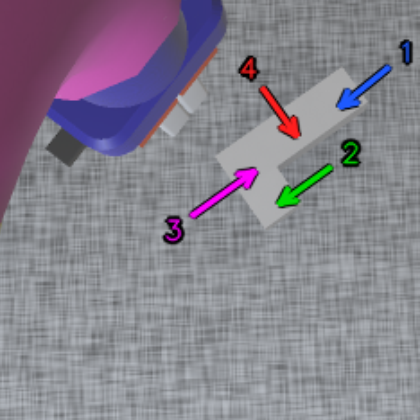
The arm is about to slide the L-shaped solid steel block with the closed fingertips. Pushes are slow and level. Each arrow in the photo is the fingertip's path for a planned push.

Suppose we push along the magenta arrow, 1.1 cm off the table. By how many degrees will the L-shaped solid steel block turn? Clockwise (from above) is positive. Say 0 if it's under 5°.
0
